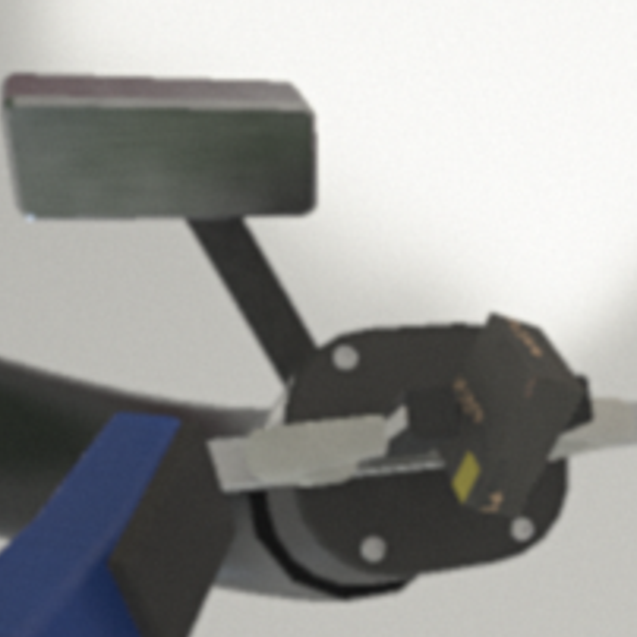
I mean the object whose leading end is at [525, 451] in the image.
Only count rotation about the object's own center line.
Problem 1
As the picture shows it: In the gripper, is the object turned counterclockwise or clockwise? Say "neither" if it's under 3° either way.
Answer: Clockwise
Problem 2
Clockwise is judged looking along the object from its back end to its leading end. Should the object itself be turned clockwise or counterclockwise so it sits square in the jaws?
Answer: Clockwise
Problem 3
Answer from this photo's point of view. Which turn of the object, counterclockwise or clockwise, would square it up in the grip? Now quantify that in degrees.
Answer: Counterclockwise, 20°
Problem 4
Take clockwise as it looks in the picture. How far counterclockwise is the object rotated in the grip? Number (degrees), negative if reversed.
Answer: -20
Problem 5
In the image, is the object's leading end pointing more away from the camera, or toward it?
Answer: Toward
